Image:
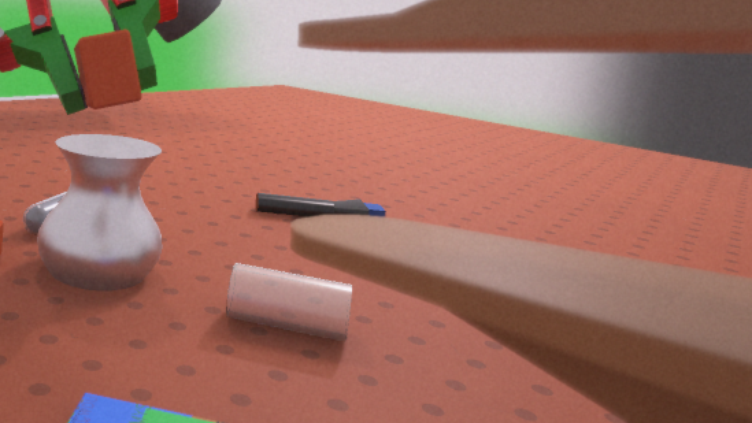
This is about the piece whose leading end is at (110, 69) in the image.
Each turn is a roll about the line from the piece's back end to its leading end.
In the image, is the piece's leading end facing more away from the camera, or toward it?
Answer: toward
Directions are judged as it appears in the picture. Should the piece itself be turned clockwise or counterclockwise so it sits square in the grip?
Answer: counterclockwise
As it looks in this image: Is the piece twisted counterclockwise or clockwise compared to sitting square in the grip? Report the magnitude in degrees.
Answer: clockwise, 7.2 degrees
